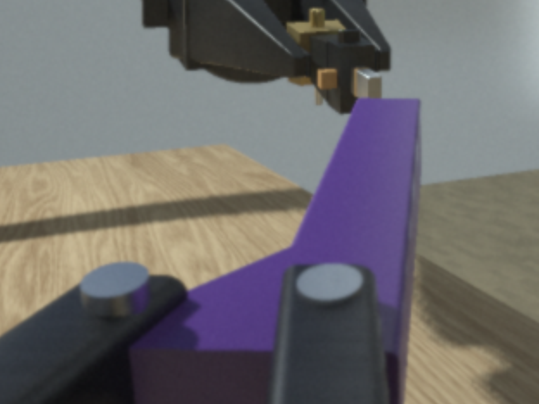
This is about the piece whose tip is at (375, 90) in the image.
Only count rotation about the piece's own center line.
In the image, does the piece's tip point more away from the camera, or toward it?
toward
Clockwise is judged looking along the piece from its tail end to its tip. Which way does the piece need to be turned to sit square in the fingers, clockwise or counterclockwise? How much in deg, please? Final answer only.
counterclockwise, 1.1 degrees
